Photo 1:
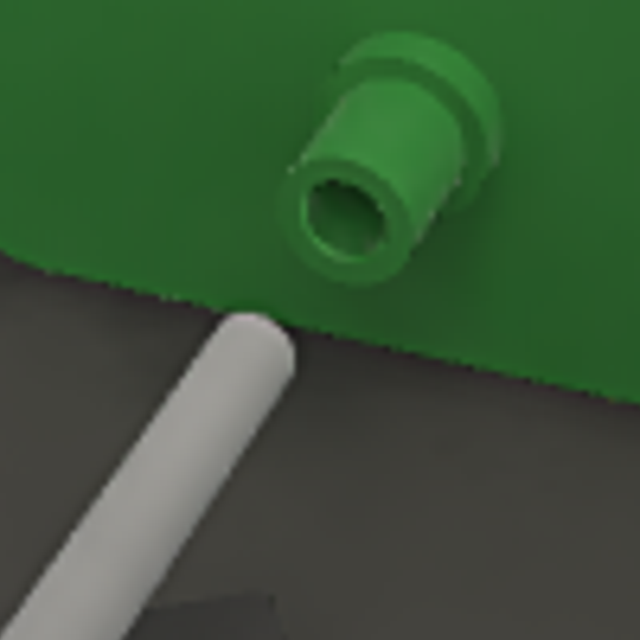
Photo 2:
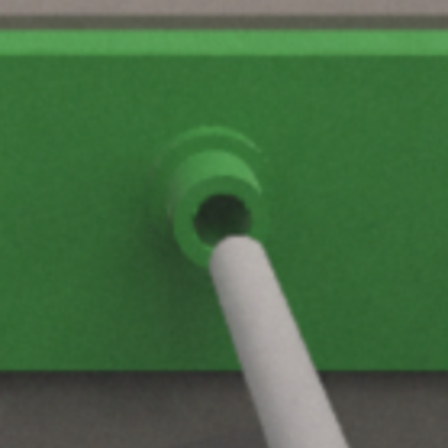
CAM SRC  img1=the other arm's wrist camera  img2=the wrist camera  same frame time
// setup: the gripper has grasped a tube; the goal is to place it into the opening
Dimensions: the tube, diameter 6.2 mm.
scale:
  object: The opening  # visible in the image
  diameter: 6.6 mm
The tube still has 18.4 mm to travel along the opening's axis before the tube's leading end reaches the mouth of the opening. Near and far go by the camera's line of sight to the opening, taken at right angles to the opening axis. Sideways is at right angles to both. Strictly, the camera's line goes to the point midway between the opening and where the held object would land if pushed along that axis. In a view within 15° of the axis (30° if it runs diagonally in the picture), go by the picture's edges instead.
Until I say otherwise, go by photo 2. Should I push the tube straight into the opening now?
Yes. It's lined up and straight, so guide it straight in.
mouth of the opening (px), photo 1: [344, 221]
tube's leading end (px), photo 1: [255, 351]
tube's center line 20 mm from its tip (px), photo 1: [140, 522]
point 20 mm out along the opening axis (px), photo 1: [246, 366]
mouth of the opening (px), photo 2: [221, 222]
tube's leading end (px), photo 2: [238, 264]
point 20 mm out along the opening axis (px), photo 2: [239, 269]
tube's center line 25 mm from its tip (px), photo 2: [264, 332]
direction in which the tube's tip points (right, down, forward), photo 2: [0.00, -0.37, 0.93]
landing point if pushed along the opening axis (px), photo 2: [221, 221]
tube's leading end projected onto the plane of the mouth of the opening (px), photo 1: [344, 219]
